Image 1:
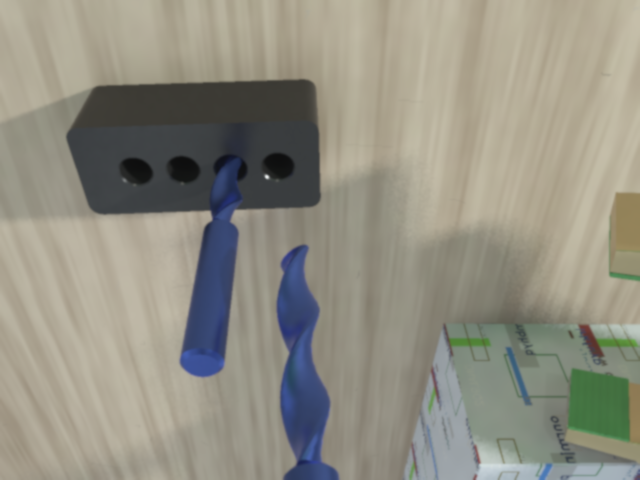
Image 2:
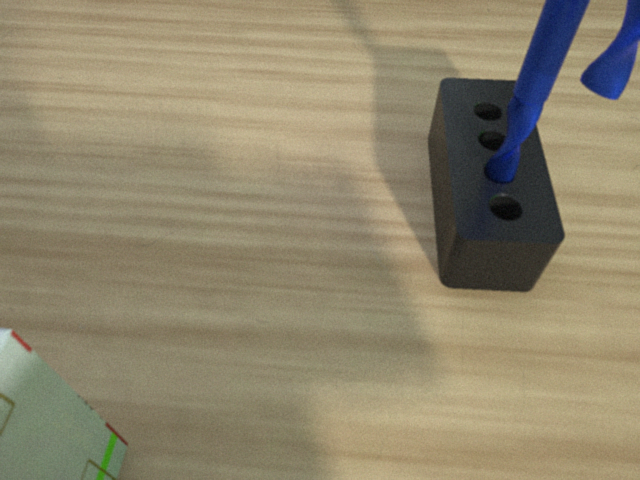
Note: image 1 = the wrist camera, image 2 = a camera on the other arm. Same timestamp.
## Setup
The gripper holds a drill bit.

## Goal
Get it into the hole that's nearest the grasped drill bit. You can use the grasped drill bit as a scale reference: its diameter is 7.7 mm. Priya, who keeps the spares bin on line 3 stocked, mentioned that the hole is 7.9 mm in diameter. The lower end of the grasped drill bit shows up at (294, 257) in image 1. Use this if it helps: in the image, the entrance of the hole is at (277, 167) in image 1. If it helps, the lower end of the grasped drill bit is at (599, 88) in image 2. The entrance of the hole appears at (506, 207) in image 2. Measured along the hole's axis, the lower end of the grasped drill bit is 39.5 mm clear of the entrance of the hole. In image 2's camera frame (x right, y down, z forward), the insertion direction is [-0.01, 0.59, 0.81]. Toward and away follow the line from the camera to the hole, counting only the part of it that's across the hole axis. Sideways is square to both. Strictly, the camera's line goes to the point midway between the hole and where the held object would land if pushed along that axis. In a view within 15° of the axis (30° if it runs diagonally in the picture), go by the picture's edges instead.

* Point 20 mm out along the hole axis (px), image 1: (276, 216)
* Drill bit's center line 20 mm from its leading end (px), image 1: (300, 335)
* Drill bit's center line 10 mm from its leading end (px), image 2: (625, 41)
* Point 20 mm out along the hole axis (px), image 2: (532, 148)
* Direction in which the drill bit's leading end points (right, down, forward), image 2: [-0.01, 0.55, 0.84]
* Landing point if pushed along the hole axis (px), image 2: (529, 222)
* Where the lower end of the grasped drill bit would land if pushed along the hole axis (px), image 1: (294, 149)

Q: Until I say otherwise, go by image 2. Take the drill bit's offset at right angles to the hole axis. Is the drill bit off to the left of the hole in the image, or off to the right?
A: It's off to the right.

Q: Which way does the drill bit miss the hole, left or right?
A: right

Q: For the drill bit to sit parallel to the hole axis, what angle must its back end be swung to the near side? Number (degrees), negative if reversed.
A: -2

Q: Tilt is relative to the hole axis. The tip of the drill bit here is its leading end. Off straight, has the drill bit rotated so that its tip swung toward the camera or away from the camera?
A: Away from the camera

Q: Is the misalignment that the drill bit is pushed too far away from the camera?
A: No

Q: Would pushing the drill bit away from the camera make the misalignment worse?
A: No
